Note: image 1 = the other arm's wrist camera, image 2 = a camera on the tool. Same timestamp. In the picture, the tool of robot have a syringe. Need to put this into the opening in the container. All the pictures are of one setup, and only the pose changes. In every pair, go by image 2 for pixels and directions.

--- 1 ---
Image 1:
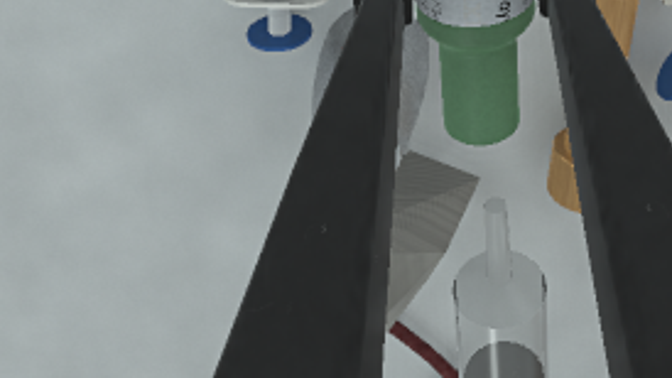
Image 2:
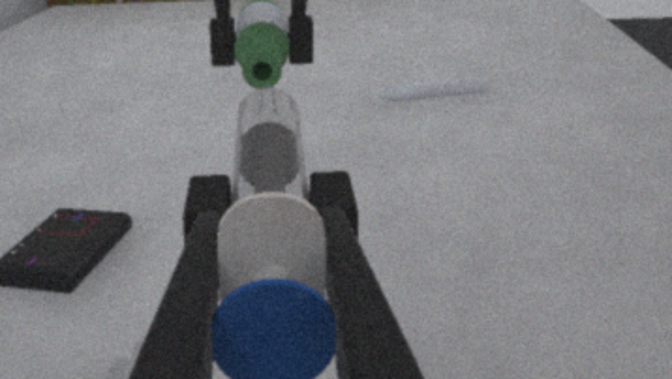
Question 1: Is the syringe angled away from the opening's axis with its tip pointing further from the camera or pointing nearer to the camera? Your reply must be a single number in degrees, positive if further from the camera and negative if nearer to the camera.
0

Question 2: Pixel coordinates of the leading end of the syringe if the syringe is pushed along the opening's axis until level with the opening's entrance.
(267, 70)

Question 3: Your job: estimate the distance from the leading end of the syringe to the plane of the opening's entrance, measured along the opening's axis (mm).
18.5 mm

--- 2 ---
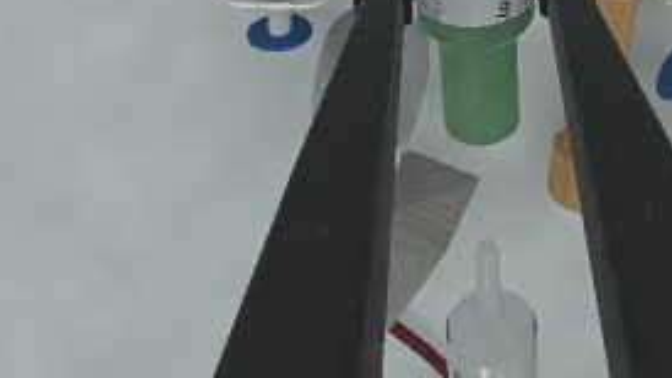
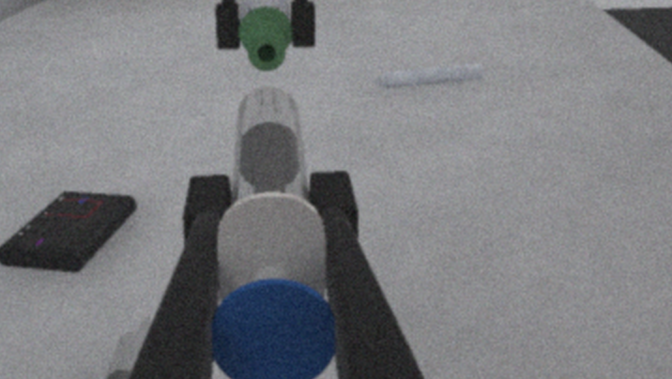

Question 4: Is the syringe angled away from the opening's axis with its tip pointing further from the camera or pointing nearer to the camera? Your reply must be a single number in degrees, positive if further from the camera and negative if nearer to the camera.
1

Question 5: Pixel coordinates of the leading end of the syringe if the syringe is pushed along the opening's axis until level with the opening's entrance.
(266, 58)

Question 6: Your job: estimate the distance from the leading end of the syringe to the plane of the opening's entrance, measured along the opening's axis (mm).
29.8 mm

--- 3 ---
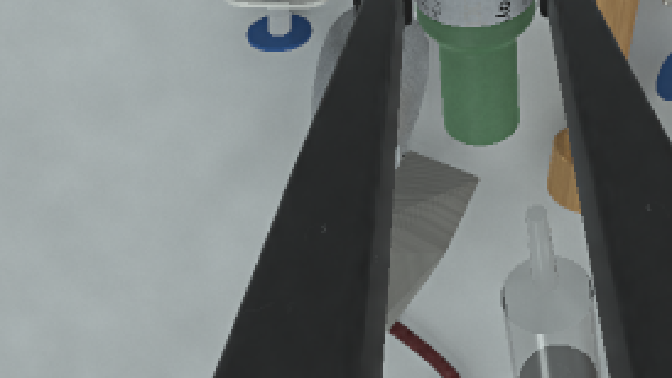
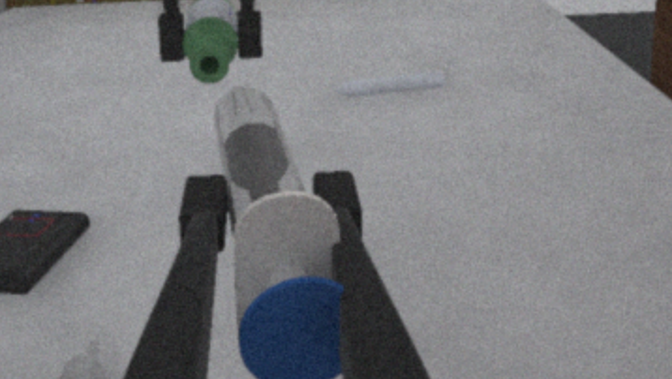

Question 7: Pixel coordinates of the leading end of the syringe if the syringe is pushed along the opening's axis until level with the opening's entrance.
(237, 67)

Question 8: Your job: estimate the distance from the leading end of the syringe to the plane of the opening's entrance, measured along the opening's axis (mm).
22.1 mm

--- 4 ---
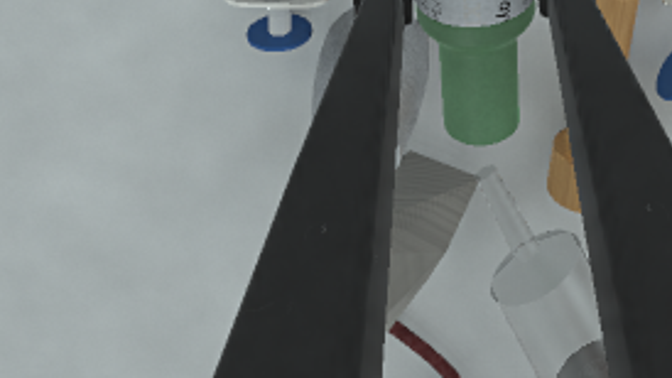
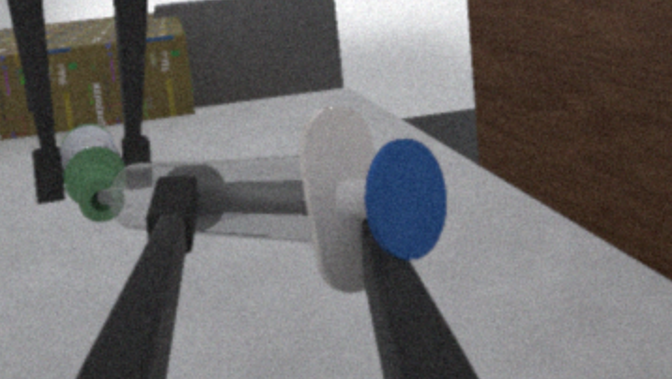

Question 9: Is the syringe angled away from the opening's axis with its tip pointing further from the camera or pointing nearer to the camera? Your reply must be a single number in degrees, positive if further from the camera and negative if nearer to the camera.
9

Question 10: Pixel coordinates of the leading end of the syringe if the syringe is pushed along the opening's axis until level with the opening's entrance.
(101, 188)

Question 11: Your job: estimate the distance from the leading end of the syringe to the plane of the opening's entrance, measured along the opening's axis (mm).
7.8 mm

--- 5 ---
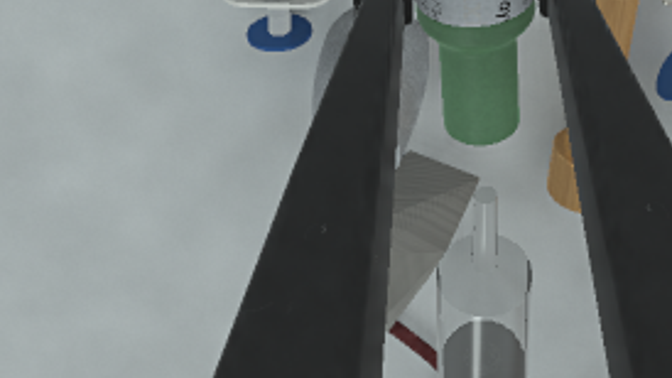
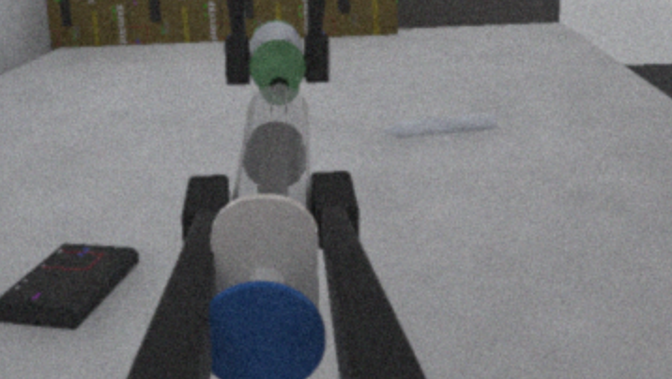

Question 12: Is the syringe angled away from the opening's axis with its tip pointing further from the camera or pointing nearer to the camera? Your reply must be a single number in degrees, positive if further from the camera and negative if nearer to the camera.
-4

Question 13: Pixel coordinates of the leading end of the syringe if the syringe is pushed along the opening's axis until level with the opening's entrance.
(279, 77)

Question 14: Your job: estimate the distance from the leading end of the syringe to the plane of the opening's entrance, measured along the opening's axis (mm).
13.2 mm
